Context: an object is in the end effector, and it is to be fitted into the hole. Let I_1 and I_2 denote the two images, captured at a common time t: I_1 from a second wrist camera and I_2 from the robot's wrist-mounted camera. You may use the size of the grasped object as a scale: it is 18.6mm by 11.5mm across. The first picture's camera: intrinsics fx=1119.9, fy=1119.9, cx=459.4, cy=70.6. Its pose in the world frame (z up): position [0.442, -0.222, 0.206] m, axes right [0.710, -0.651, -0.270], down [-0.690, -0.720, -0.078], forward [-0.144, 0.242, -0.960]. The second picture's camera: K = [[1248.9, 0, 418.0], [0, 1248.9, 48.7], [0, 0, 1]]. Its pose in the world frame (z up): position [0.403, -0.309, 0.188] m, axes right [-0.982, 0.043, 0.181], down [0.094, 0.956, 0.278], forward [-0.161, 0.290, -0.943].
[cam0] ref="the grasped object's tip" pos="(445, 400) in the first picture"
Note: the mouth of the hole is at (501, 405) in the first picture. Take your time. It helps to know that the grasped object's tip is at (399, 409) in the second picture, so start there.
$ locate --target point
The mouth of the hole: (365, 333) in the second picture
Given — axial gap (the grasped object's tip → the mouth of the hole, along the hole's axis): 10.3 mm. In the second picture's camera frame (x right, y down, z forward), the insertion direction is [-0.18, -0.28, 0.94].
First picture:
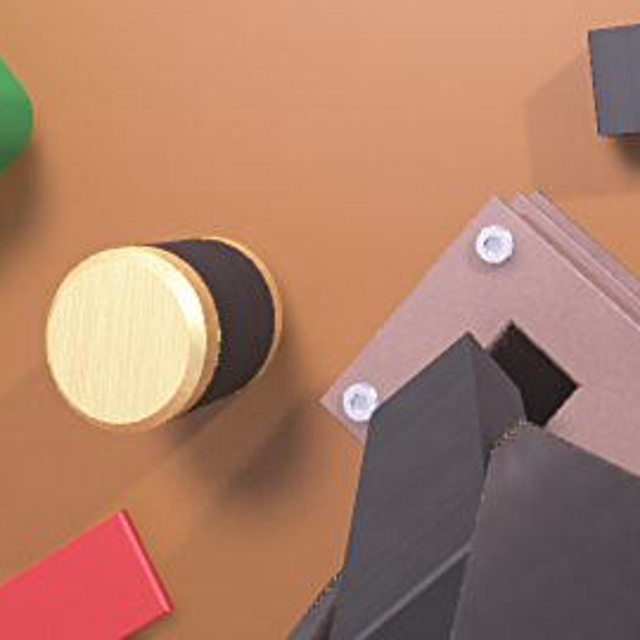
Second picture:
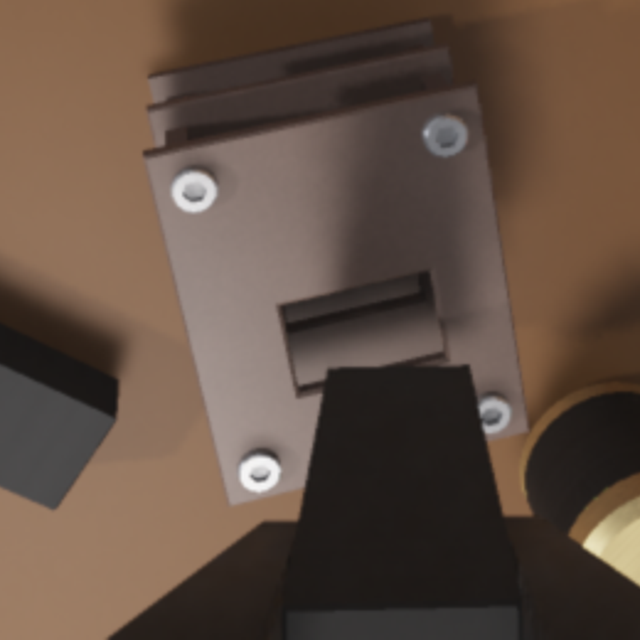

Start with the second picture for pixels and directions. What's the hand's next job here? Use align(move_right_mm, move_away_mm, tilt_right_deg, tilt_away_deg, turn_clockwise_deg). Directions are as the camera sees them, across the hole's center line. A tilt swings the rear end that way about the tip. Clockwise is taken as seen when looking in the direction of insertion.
align(-1.5, -6.2, 5, 17, -10)
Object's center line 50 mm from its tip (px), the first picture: (448, 554)
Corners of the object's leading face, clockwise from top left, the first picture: (375, 411), (468, 333), (515, 389), (422, 467)
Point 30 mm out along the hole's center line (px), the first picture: (445, 454)
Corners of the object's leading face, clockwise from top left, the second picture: (330, 369), (466, 367), (467, 448), (332, 450)
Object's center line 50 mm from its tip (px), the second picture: (401, 578)
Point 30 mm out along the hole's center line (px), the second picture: (402, 462)
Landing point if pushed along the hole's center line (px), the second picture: (387, 368)
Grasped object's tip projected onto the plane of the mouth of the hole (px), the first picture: (463, 386)
